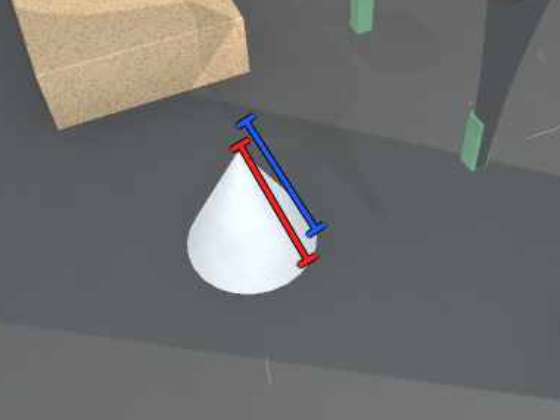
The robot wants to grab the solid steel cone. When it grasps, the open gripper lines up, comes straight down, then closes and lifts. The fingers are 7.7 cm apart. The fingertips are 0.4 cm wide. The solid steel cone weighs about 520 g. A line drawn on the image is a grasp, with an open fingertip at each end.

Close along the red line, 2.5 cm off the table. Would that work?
No.
